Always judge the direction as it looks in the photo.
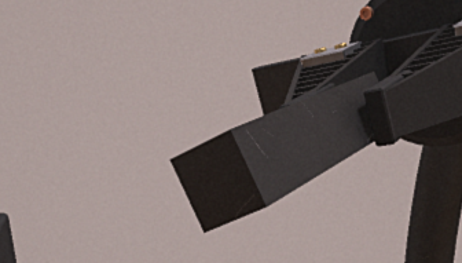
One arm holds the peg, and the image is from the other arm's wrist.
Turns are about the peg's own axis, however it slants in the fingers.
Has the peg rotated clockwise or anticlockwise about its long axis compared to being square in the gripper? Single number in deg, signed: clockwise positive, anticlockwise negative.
-14
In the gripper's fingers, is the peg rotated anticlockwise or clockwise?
Anticlockwise
